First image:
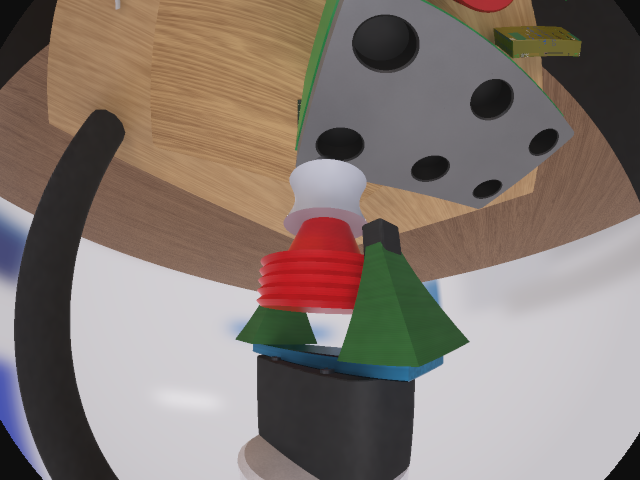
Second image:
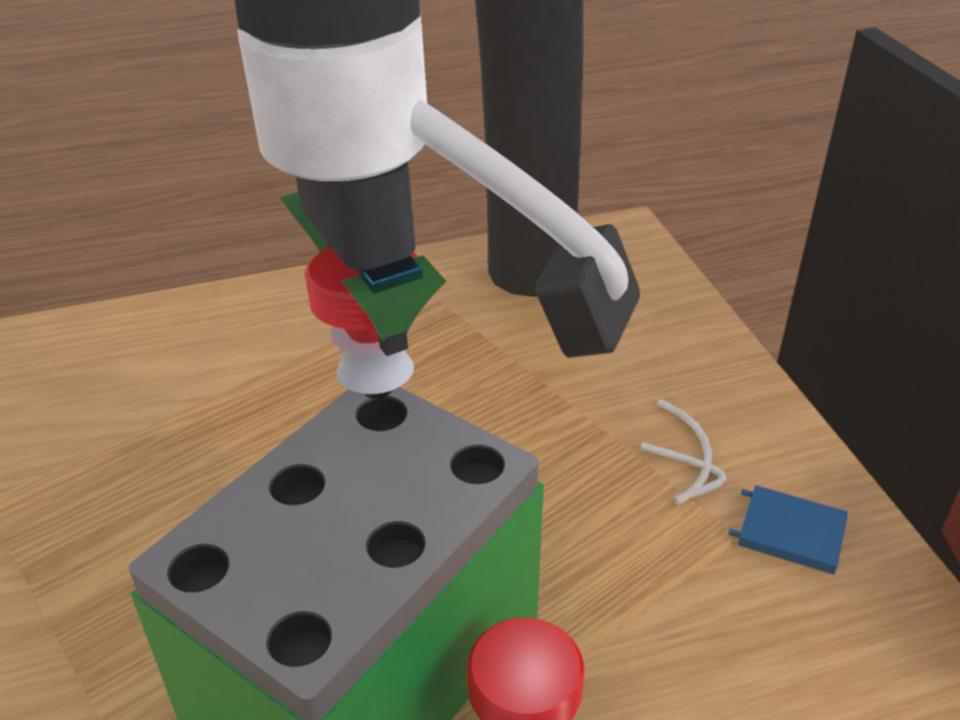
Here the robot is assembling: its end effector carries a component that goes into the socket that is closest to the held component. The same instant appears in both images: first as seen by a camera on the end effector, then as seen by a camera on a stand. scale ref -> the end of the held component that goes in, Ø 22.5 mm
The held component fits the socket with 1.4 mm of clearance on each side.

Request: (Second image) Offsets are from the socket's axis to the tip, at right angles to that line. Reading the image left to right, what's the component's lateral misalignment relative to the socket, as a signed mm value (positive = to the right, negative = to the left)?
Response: -0.9 mm
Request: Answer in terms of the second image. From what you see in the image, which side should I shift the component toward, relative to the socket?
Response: The right
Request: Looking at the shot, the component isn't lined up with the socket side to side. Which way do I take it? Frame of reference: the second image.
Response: Right
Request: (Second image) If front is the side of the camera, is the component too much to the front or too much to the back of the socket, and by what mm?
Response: Too much to the back, 7.7 mm.
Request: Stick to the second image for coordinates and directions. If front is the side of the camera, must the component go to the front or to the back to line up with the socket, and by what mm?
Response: To the front, 7.7 mm.
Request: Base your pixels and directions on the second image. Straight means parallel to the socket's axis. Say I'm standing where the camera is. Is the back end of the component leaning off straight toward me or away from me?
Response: Away
